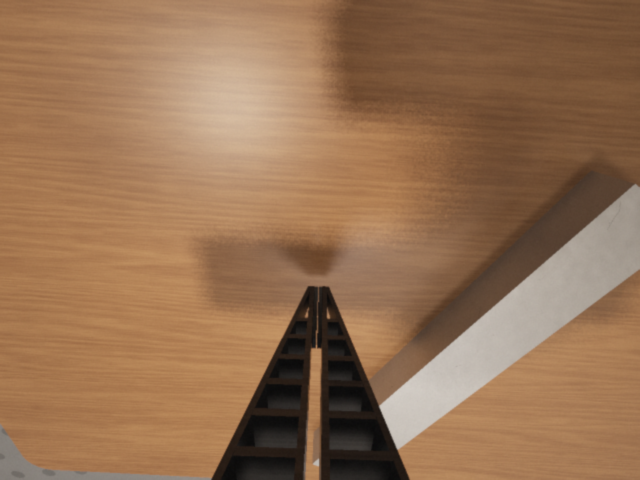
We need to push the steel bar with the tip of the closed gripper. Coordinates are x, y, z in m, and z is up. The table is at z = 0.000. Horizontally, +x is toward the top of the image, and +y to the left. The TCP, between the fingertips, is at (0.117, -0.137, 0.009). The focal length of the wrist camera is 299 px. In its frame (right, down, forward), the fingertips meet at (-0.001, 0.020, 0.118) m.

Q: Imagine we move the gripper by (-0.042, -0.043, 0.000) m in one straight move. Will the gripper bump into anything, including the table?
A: Yes.

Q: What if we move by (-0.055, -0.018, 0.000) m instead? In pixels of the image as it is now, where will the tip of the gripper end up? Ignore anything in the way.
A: (355, 386)

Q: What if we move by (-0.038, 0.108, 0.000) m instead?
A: (82, 357)

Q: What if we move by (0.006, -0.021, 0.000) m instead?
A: (372, 277)

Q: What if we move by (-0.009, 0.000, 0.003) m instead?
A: (318, 314)
